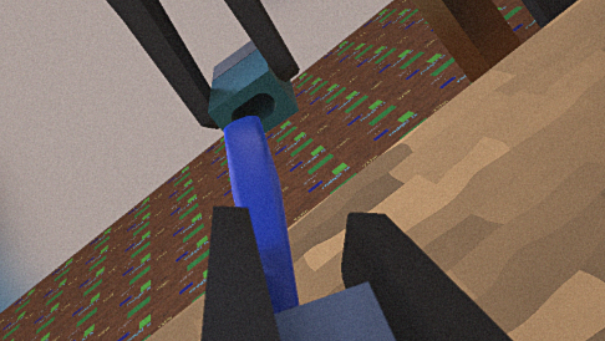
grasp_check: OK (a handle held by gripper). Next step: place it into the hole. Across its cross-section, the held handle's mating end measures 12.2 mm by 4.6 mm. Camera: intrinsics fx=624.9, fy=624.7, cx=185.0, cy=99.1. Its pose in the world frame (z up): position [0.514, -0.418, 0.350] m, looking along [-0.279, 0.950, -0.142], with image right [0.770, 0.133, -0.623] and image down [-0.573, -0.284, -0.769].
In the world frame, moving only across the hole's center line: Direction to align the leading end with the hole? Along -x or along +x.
+x

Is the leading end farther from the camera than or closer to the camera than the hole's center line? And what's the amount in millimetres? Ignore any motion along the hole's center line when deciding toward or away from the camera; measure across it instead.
Farther, 0.2 mm

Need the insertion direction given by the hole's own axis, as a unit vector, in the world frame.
[-0.02, 1.00, 0.06]
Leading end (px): (241, 122)

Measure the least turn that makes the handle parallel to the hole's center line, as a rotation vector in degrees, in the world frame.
[-2, 0, -4]

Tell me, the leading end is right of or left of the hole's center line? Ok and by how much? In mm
Left, 4.1 mm

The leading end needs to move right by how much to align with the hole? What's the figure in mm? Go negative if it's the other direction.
4.1

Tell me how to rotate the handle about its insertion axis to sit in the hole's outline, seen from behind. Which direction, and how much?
Counterclockwise, 15 degrees

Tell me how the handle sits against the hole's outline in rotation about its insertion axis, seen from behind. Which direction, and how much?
Clockwise, 15 degrees

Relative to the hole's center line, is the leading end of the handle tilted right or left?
Left

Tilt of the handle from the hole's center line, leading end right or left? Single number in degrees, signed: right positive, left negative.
-4
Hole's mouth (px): (253, 111)
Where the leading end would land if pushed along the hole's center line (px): (240, 113)
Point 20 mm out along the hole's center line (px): (254, 134)

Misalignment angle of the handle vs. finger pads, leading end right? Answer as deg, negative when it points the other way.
-1
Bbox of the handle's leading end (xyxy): [230, 116, 252, 129]
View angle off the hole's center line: 20 degrees

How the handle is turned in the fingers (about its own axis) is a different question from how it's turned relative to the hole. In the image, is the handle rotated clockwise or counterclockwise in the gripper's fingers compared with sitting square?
counterclockwise
